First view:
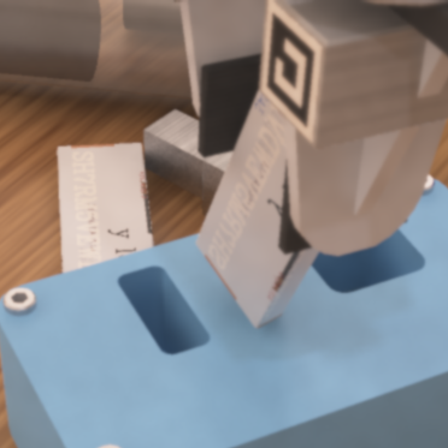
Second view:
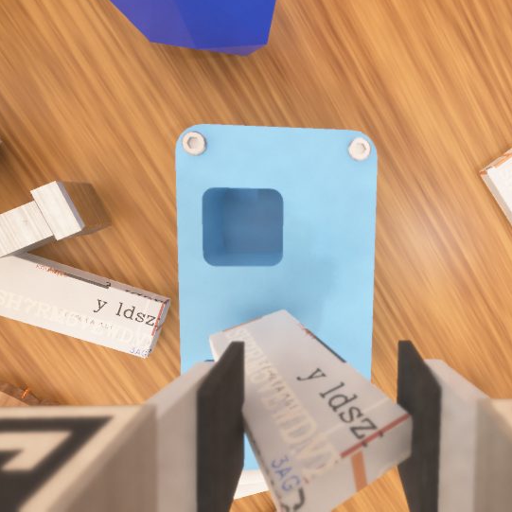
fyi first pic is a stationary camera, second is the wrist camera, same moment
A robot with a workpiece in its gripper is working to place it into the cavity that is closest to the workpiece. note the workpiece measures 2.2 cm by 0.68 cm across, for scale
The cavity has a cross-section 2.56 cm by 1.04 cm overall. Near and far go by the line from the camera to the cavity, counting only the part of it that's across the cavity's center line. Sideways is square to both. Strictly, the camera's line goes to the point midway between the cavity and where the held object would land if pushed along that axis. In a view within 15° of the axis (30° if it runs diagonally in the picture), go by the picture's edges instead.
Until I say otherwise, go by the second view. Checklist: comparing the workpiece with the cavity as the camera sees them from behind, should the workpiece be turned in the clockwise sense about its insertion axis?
Yes
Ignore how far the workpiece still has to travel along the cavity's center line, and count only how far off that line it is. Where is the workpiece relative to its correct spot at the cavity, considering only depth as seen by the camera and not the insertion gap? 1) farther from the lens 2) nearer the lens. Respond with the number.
2
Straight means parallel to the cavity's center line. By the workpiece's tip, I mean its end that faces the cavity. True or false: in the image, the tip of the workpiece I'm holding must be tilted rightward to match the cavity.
True
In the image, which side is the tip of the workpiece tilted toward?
Left
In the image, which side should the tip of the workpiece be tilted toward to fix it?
Right
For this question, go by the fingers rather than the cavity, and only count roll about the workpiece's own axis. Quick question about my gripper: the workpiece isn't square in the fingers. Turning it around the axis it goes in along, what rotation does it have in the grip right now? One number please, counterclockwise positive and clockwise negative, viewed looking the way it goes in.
11°
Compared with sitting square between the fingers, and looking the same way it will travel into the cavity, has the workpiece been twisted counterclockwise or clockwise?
counterclockwise
